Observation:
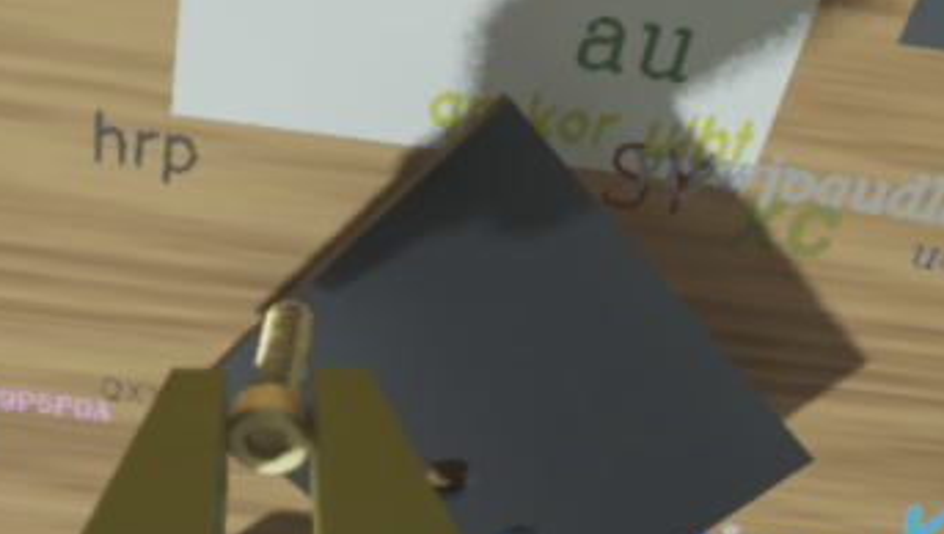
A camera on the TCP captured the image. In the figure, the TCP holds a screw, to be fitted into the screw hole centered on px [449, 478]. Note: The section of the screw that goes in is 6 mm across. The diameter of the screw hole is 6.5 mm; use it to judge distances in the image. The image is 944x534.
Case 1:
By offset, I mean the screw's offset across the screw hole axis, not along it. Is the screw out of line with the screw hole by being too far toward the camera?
Yes
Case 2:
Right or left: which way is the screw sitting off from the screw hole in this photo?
left
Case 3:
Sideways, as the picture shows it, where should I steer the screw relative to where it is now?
Further right
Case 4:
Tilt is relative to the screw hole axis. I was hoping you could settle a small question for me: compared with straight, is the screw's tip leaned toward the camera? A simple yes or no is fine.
Yes
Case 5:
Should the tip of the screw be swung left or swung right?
It should be swung left.
